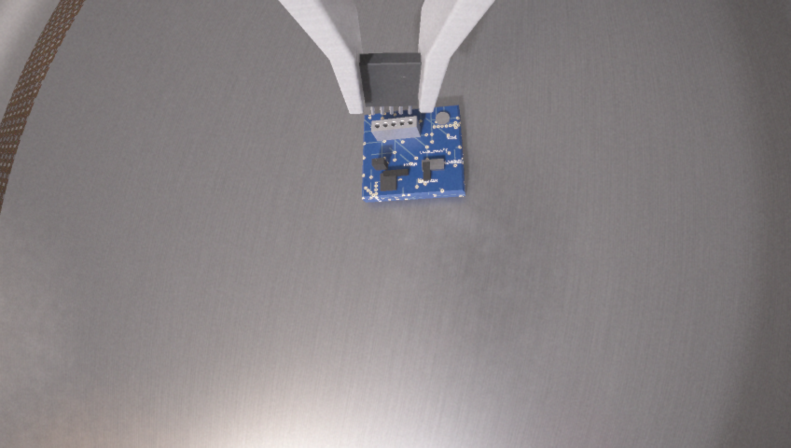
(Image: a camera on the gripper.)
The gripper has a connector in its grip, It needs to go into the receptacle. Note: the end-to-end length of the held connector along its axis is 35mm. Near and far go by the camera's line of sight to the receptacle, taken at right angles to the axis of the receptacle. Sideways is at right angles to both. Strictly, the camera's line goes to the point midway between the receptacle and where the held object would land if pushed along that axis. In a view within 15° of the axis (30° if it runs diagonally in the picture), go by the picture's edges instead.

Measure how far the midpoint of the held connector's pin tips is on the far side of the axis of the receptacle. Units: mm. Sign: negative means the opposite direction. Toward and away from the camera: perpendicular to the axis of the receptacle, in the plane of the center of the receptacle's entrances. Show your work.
Lower end at (391, 113), receptacle at (393, 123)
Gap along the axis ≈ 10.8 mm
Pushed straight in, it lands at (397, 125)
Its miss has a component of 3.3 px closer to the camera
Scale that way ≈ 2.1 px/mm
Offset = 3.3 / 2.1 = 1.6 mm
So: -1.6

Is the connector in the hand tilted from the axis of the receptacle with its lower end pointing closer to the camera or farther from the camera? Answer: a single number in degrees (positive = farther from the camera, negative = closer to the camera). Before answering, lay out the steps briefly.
Lower end at (391, 113)
30 mm back along its center line: (390, 67)
If it were straight, that would be at (368, 68)
The difference has a component of 6.8 px closer to the camera
At about 2.44 px/mm, that's 6.8 / 2.44 = 2.8 mm
Its upper end leans asin(2.8 / 30) = 5° that way, so its lower end points farther from the camera
So: 5

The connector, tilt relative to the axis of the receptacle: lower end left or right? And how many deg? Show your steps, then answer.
Lower end at (391, 113)
30 mm back along its center line: (390, 67)
If it were straight, that would be at (368, 68)
The difference has a component of 19.6 px right
At about 3.2 px/mm, that's 19.6 / 3.2 = 6.1 mm
Its upper end leans asin(6.1 / 30) = 12° that way, so its lower end points left
So: 12° left
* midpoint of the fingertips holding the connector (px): (390, 87)
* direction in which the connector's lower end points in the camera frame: [-0.01, 0.21, 0.98]
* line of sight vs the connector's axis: 29°
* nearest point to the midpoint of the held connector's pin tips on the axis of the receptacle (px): (387, 111)
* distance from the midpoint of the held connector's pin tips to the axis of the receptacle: 2.0 mm
